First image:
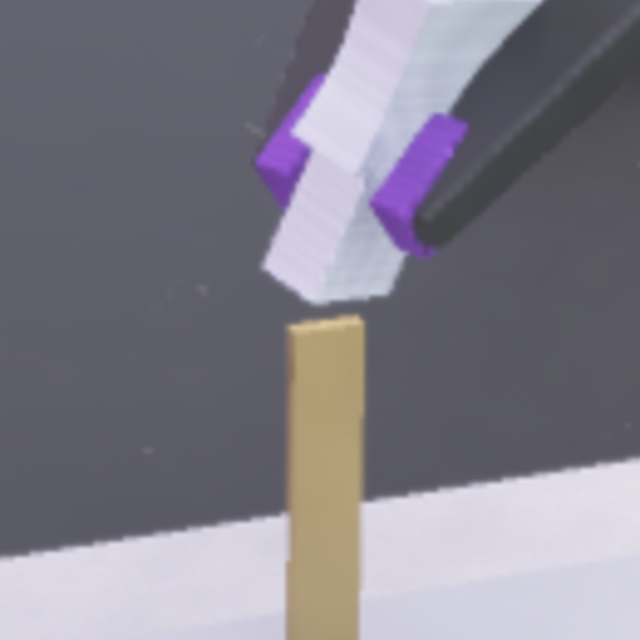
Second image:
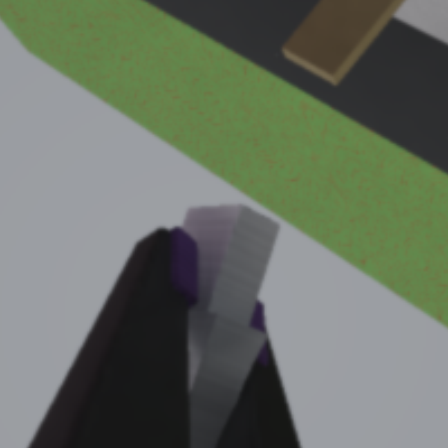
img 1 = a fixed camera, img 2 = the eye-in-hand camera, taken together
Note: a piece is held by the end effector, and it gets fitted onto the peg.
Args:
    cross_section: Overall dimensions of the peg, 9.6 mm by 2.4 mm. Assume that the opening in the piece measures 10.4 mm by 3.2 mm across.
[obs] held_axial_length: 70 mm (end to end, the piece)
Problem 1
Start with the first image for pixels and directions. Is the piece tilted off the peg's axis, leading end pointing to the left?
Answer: Yes

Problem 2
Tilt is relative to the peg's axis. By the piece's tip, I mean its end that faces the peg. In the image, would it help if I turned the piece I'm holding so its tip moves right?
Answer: Yes

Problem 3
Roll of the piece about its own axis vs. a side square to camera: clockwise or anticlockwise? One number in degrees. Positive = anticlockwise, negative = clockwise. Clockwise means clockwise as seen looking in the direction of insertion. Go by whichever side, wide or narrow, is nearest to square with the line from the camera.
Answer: -30.8
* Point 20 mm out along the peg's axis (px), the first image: [327, 183]
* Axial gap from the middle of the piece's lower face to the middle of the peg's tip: 19.1 mm
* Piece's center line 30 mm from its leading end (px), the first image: [418, 69]
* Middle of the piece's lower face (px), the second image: [233, 215]
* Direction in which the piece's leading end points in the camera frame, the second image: [0.31, -0.94, 0.15]
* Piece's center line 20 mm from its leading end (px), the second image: [197, 326]
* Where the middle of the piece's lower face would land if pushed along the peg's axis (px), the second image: [303, 129]
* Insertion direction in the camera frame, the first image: [-0.06, 0.91, 0.42]
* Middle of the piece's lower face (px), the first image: [325, 281]

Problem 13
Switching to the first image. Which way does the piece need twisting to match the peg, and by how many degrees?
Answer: Clockwise, 30.6°

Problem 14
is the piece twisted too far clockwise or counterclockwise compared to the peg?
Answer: counterclockwise
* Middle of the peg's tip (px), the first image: [326, 324]

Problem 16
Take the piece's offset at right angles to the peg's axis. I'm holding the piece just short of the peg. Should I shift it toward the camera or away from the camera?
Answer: I should shift it away from the camera.
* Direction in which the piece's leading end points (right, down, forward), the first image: [-0.41, 0.86, 0.31]
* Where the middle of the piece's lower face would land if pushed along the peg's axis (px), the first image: [324, 421]

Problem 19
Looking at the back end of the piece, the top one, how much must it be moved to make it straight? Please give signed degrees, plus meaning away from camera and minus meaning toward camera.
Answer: -2.5°

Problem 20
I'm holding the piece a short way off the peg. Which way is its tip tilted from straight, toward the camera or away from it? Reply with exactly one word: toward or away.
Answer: toward
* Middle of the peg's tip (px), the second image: [308, 66]
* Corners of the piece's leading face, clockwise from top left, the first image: [260, 268], [337, 259], [389, 295], [312, 304]
